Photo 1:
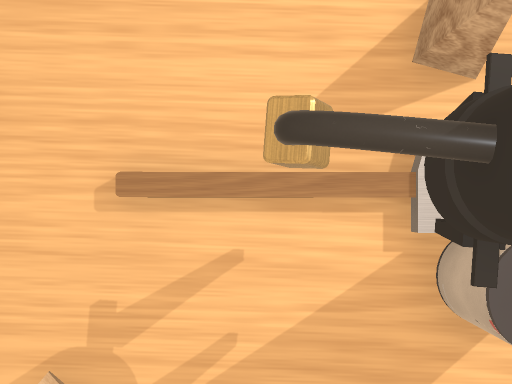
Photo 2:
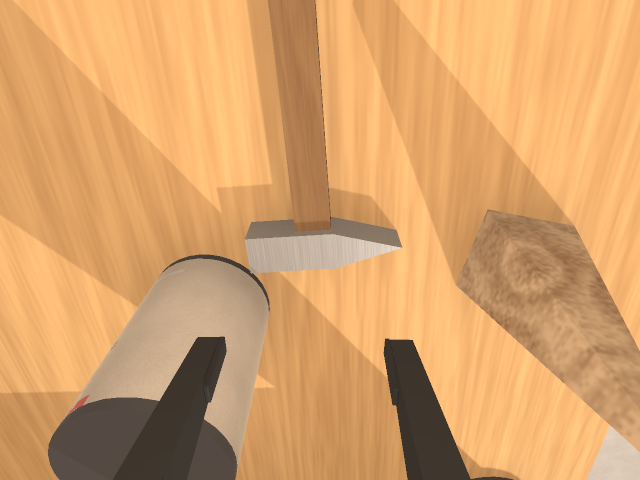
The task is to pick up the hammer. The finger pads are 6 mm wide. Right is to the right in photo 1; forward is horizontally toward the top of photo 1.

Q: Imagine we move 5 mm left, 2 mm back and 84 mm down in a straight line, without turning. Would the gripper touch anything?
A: No.
